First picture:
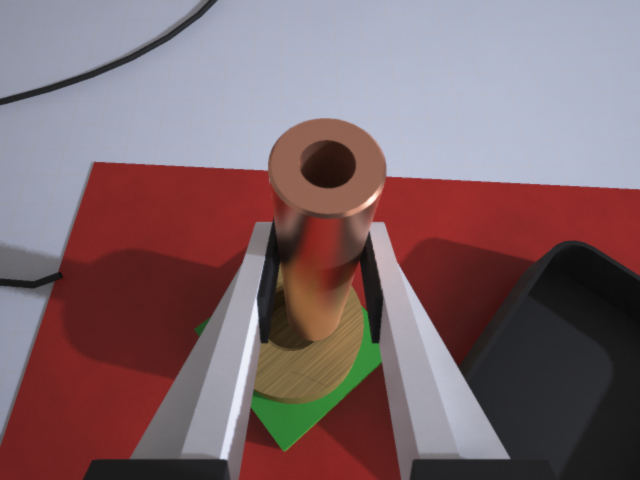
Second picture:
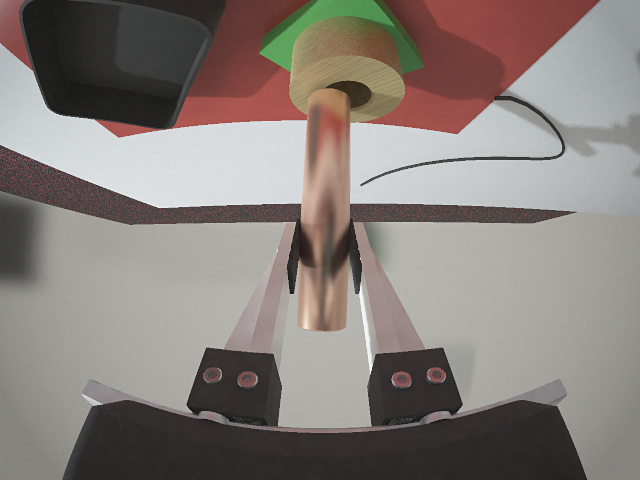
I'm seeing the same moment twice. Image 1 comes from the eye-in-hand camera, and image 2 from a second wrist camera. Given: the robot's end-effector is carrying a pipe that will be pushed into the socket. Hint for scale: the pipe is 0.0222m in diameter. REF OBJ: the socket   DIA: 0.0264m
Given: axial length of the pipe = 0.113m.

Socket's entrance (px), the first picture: x=291, y=316
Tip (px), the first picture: x=313, y=314
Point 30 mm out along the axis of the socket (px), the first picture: x=286, y=295
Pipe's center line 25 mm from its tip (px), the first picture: x=315, y=297
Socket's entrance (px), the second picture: x=347, y=97
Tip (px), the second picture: x=329, y=101
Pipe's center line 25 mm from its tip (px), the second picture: x=328, y=141
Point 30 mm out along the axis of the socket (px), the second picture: x=349, y=145
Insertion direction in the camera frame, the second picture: [0.00, -0.99, 0.12]
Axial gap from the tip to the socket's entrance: 2.6 mm
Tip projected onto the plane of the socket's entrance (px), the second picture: x=329, y=97
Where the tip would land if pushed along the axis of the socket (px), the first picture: x=313, y=315
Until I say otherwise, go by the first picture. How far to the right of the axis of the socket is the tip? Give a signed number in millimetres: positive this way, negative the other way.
9.5
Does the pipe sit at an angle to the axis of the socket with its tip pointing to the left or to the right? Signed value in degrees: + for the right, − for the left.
-2
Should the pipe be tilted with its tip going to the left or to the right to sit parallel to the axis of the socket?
Right
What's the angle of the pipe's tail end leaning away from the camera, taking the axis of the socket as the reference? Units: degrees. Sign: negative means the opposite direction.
-1
